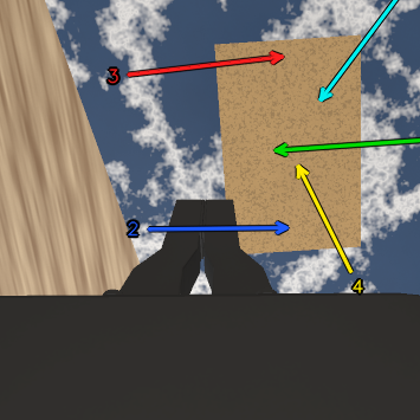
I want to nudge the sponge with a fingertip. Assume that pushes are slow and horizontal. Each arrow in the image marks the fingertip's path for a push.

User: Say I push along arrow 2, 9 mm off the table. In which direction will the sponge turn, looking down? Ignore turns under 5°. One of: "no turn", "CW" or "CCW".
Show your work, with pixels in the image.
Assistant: The push goes from (149, 229) to (286, 227).
In the image, it goes mostly right.
The center of mass is at (288, 146).
The push's line passes below the center of mass.
Pushing right, below the center of mass, turns it counterclockwise.
Answer: CCW
